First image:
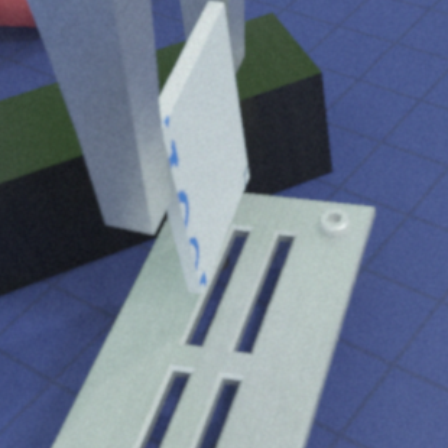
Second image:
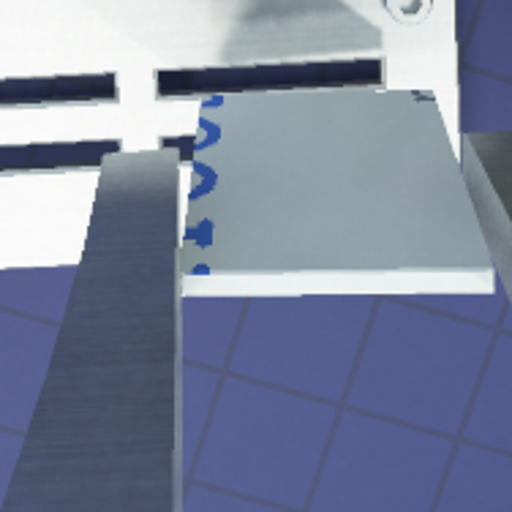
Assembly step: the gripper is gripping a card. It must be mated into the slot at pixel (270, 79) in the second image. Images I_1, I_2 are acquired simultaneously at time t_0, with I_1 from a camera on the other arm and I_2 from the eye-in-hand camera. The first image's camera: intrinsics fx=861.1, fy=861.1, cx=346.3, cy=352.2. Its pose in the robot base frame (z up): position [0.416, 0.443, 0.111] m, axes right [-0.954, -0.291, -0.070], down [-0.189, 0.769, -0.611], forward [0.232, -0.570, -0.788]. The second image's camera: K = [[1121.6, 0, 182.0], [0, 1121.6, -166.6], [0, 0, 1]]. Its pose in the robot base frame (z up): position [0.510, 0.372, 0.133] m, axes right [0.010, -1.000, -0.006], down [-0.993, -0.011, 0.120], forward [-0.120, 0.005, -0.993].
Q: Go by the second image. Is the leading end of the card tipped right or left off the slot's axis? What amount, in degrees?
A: 5° right
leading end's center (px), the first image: (220, 232)
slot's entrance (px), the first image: (218, 282)
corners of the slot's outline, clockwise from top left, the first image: (233, 226), (250, 228), (201, 345), (183, 342)
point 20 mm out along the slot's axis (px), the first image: (191, 185)
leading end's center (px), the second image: (316, 100)
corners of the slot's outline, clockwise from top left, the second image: (157, 72), (381, 60), (382, 85), (158, 97)
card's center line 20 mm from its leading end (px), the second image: (326, 201)
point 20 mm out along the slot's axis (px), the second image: (285, 152)
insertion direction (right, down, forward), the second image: [0.01, -0.12, 0.99]
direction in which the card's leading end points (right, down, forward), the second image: [0.07, -0.20, 0.98]
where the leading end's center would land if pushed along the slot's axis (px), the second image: (309, 79)
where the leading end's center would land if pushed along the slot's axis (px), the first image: (228, 263)
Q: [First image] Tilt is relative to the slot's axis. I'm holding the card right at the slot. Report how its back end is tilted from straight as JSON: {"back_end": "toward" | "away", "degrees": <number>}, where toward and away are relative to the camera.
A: {"back_end": "toward", "degrees": 6}
